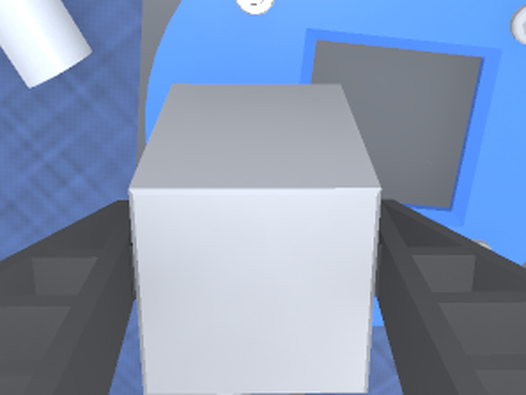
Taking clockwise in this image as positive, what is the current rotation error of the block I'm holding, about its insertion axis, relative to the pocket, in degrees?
-6°
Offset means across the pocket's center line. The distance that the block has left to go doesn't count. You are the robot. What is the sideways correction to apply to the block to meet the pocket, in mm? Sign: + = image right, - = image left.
+22 mm
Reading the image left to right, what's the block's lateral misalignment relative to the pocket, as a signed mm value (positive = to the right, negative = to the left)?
-22 mm
